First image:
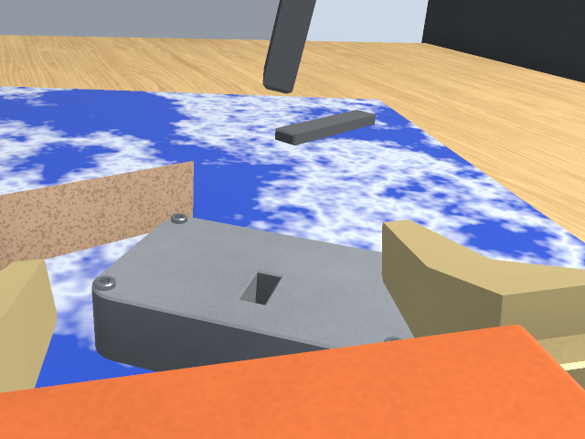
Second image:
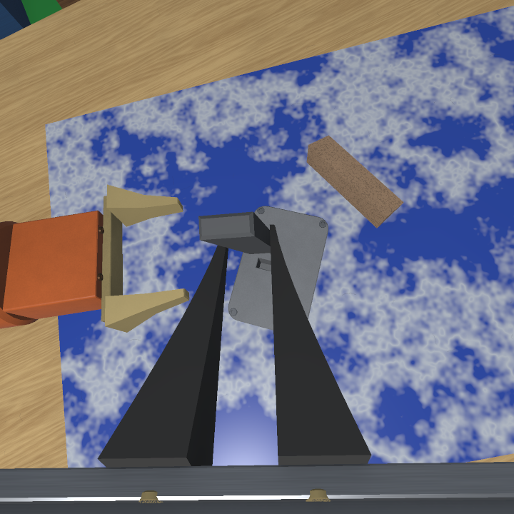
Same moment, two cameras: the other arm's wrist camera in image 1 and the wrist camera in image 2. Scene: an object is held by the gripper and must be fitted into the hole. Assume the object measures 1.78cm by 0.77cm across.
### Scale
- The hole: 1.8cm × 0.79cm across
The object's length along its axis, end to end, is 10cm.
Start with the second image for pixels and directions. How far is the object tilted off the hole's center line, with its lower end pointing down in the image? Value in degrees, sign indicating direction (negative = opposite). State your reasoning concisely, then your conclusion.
Lower end at (264, 247)
50 mm back along its center line: (251, 239)
If it were straight, that would be at (256, 221)
The difference has a component of 17.8 px down in the image
At about 2.08 px/mm, that's 17.8 / 2.08 = 8.6 mm
Its top leans asin(8.6 / 50) = 10° that way, so its lower end points up in the image
Final answer: -10

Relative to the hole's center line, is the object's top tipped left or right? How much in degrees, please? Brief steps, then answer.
Lower end at (264, 247)
50 mm back along its center line: (251, 239)
If it were straight, that would be at (256, 221)
The difference has a component of 5.3 px left
At about 2.15 px/mm, that's 5.3 / 2.15 = 2.5 mm
Its top leans asin(2.5 / 50) = 3° that way, so its lower end points right
Final answer: left, 3°

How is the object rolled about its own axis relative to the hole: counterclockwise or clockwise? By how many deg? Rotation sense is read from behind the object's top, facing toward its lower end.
counterclockwise, 17°

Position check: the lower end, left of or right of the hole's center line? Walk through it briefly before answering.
Lower end at (264, 247), hole at (268, 265)
Gap along the axis ≈ 61.2 mm
Pushed straight in, it lands at (270, 265)
Its miss has a component of 2.1 px right
Scale that way ≈ 1.26 px/mm
Offset = 2.1 / 1.26 = 1.7 mm
Final answer: right
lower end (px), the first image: (276, 83)
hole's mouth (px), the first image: (260, 286)
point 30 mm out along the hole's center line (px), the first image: (267, 194)
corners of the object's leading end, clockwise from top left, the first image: (266, 74), (285, 79), (286, 94), (266, 88)
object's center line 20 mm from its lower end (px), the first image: (295, 7)
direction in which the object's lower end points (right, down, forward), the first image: [-0.25, 0.87, 0.43]
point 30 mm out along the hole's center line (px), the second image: (265, 257)
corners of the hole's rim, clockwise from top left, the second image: (258, 257), (280, 262), (278, 272), (256, 267)
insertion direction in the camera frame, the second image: [0.10, 0.21, 0.97]
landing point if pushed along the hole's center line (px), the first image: (262, 284)
